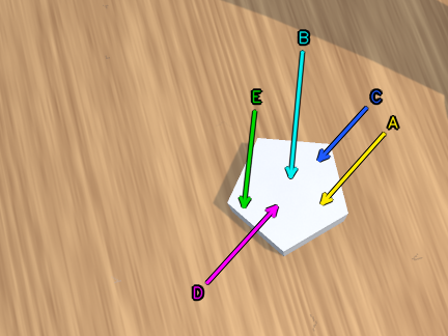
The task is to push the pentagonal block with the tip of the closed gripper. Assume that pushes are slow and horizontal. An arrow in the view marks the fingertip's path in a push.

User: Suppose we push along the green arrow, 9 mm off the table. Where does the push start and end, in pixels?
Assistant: From [254, 111] to [244, 206]

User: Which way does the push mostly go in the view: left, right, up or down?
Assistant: down

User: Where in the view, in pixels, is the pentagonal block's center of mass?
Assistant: [289, 194]

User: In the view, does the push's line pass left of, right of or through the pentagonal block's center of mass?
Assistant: Left of it

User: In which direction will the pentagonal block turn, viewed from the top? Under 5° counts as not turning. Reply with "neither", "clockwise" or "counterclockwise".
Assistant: counterclockwise
